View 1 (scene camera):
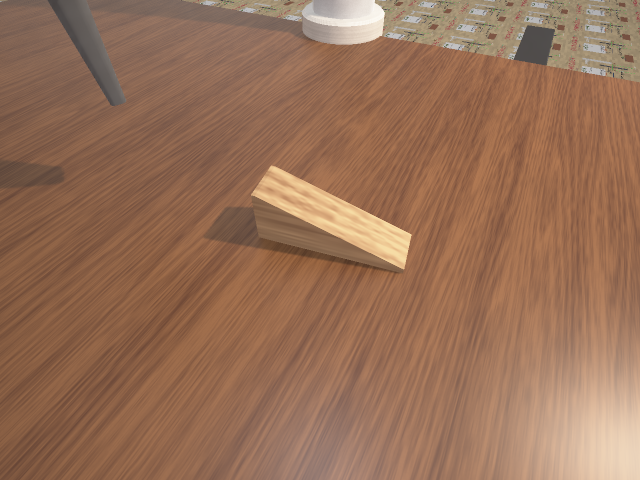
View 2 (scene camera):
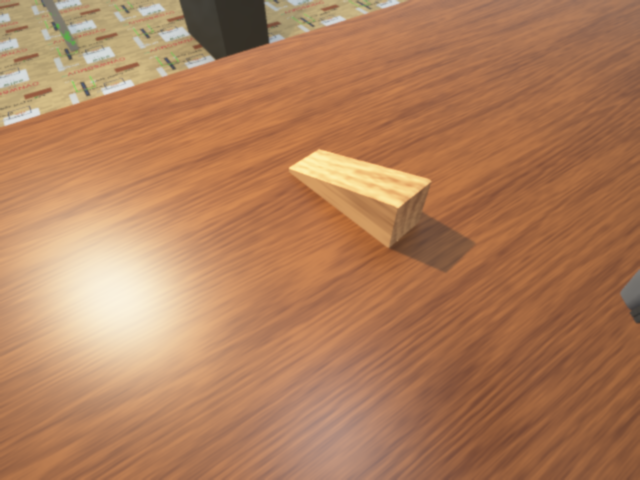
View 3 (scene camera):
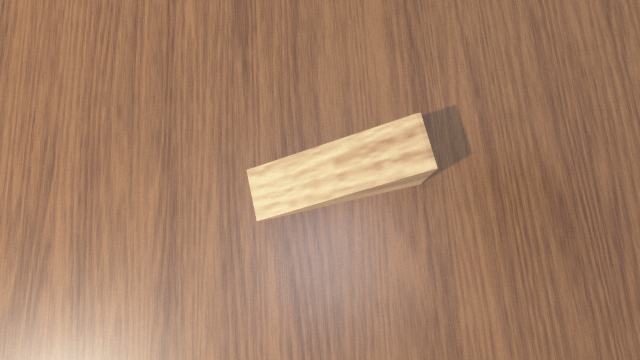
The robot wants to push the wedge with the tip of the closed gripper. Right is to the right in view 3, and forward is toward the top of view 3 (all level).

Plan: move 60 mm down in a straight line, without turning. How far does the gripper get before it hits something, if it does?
About 52 mm
